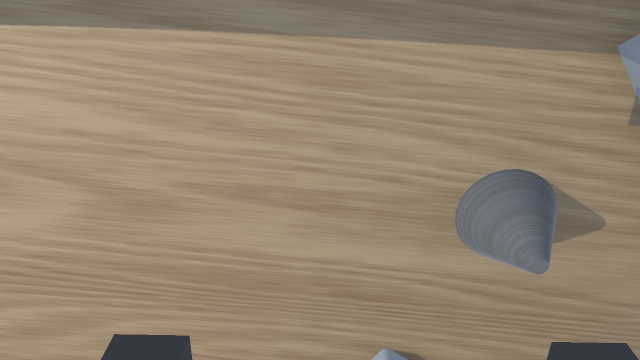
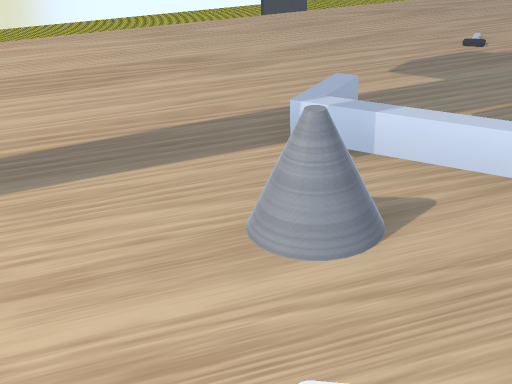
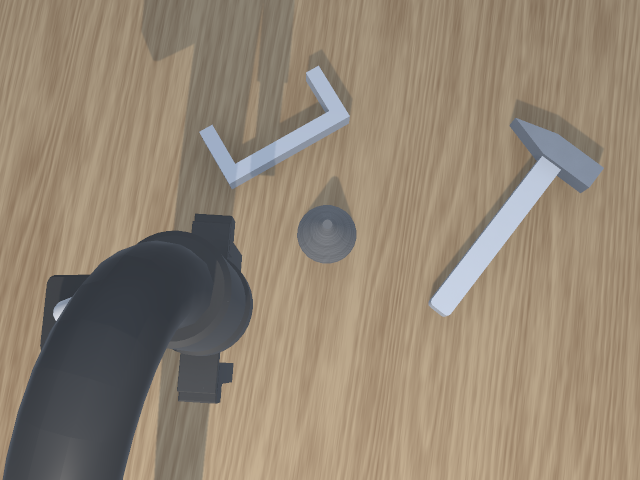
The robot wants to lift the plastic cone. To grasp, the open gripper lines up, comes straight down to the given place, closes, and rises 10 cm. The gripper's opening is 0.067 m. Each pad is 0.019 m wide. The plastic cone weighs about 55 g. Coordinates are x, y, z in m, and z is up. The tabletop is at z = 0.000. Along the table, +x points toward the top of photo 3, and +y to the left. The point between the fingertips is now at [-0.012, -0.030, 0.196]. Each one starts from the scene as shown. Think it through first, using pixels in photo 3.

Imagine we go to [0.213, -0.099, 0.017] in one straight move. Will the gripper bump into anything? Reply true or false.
Path of the gripper's tip: [225, 317] to [317, 110]
Height above the table: 0.196 m to 0.017 m
After 0.284 m, a finger hits the U-shaped solid steel piece at [309, 72].
Answer: true

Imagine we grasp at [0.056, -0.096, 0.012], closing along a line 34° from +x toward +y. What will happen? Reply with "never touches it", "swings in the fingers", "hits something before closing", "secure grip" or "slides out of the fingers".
Open fingertips: [296, 234] and [333, 289]
Their height above the table: 0.012 m
Way in: a finger hits the plastic cone at [304, 228].
Answer: hits something before closing
